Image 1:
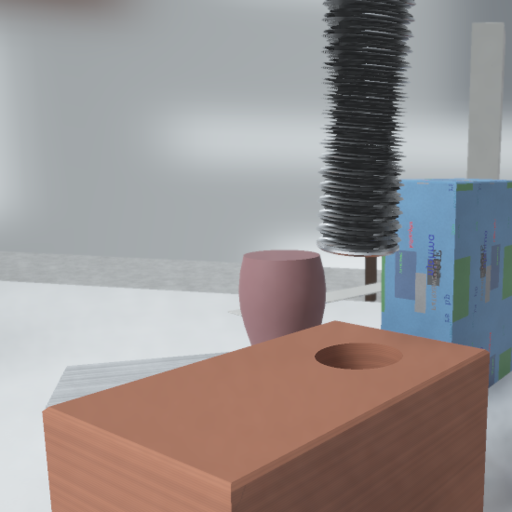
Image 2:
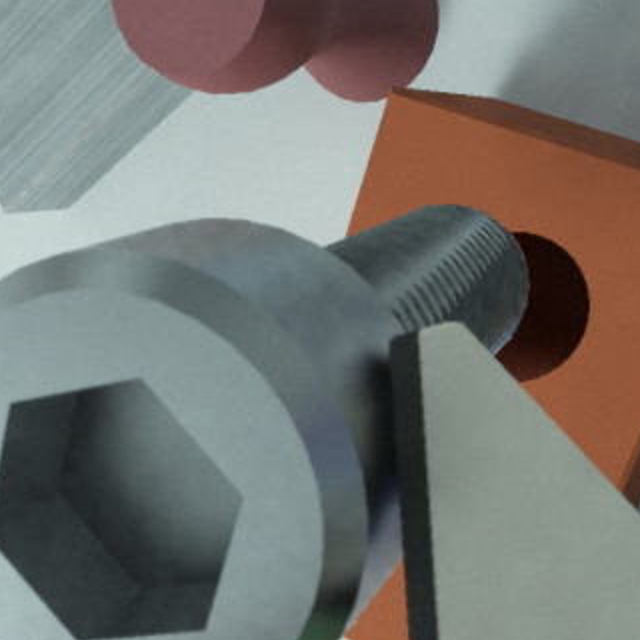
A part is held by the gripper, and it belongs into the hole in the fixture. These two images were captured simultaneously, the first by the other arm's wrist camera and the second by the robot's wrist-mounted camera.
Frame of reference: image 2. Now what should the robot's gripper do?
Swing the part's rear end 4° left and 3° toward the top of the picture, pivoting on its tip. Move the part 2 mm right and 5 mm toward the bottom of the picture. Then slide it straight in.
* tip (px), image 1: (358, 248)
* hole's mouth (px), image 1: (359, 355)
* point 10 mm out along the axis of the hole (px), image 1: (359, 313)
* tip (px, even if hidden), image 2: (448, 285)
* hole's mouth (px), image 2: (513, 308)
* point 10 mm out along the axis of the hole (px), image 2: (494, 316)
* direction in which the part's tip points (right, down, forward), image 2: [0.39, -0.33, 0.86]
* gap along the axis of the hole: 24 mm
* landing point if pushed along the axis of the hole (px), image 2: (499, 269)
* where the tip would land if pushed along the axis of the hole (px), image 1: (358, 348)
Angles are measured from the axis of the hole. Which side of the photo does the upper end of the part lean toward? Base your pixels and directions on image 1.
The right.
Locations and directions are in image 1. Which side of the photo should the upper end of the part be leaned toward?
The left.
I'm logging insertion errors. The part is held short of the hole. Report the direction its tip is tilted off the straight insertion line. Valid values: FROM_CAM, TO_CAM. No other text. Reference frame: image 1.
FROM_CAM
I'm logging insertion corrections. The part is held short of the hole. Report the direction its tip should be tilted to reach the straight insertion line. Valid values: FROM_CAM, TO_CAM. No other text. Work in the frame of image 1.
TO_CAM
